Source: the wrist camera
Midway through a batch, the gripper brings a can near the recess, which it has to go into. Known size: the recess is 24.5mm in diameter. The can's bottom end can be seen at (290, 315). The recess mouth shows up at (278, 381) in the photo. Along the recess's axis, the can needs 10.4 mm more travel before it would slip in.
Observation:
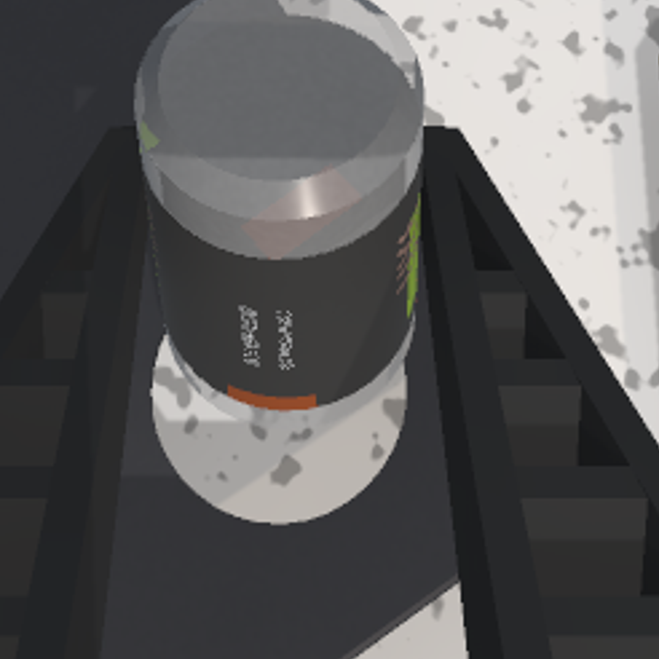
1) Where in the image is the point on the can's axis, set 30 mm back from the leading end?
(280, 120)
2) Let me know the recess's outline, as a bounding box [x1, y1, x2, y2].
[151, 253, 406, 522]
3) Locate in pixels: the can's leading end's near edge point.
(298, 416)
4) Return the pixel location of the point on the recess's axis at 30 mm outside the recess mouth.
(268, 265)
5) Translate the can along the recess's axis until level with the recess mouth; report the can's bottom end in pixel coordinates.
(292, 352)
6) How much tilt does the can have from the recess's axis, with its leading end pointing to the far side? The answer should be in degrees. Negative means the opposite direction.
-10.0
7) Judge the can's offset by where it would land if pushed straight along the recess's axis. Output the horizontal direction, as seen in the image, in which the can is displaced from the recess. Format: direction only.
right
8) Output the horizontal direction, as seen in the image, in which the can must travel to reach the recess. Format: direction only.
left
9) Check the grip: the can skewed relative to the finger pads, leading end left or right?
Right
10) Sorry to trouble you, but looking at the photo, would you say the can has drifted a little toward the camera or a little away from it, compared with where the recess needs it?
away
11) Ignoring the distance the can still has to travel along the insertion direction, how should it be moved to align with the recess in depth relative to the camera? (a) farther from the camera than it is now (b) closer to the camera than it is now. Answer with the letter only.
b
